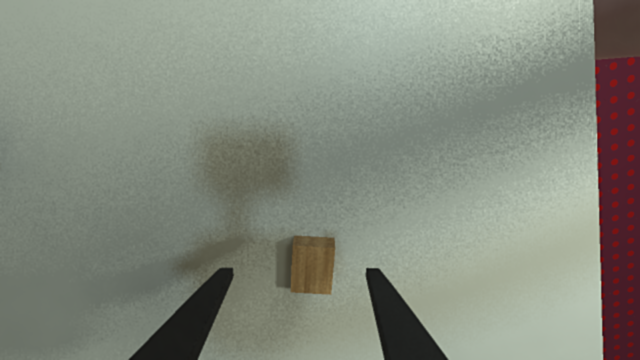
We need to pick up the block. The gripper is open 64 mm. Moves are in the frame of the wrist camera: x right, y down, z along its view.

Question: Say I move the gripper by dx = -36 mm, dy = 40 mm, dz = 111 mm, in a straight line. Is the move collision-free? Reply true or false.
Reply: false
